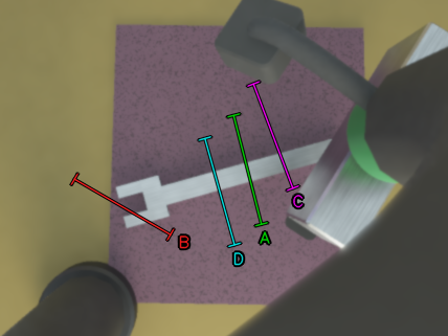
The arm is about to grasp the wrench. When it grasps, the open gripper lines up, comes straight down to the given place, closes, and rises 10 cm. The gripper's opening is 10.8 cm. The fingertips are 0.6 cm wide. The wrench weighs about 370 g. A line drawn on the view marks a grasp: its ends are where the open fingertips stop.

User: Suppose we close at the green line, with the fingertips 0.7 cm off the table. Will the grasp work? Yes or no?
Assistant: Yes
